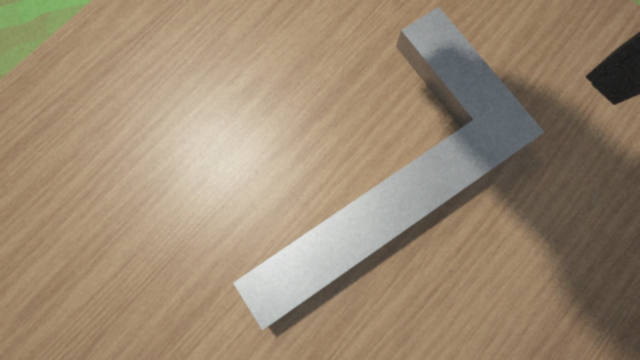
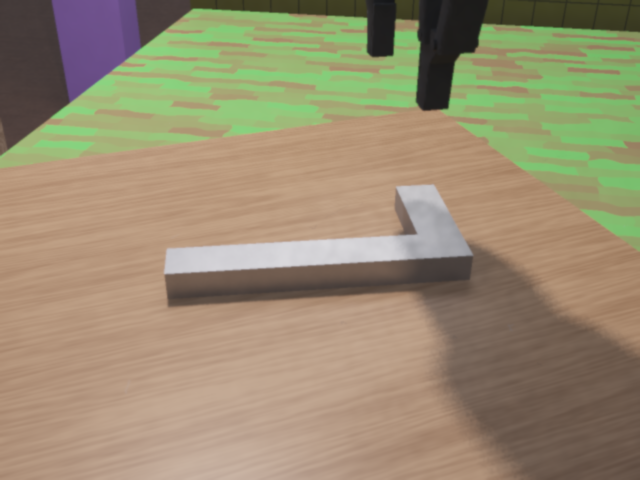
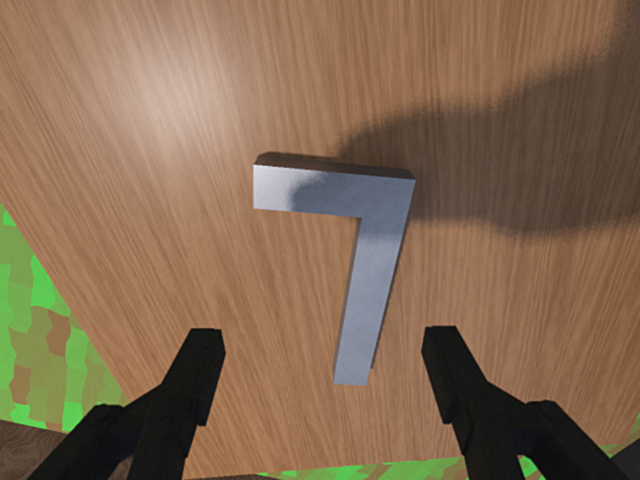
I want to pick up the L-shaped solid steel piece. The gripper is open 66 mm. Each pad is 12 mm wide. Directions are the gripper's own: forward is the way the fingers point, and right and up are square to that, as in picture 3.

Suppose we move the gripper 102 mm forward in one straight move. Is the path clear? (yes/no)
no

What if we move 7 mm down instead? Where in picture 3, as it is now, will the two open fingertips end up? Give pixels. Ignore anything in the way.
(227, 355) and (419, 353)

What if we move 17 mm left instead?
(173, 341) and (371, 339)

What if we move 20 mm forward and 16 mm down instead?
(241, 330) and (405, 329)
